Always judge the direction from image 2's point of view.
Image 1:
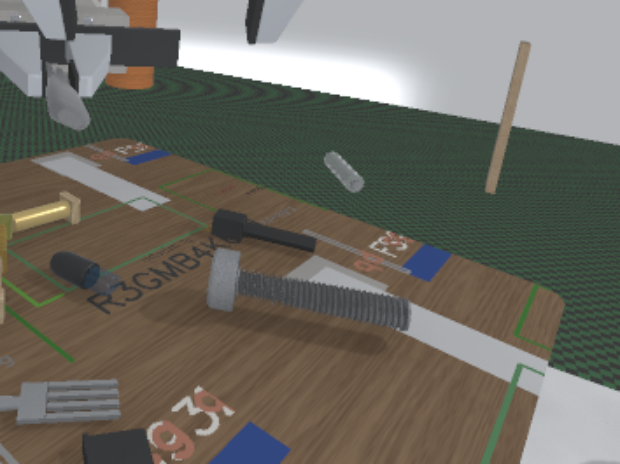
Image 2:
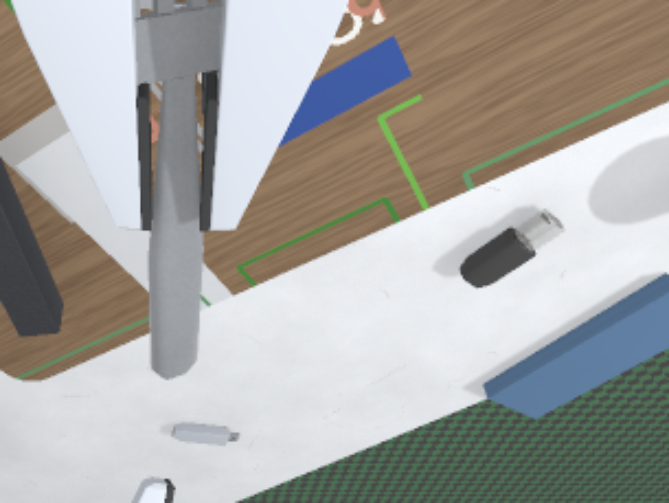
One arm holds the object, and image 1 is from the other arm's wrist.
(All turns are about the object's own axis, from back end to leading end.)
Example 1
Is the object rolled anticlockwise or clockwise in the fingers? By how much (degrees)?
25 degrees anticlockwise
